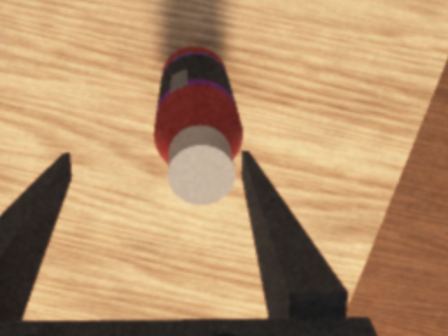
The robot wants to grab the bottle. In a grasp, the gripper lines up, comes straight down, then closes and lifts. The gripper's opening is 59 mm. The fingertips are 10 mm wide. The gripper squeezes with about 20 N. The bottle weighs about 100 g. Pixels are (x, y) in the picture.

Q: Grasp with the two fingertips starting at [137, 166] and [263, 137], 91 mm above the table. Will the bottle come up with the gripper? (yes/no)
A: yes
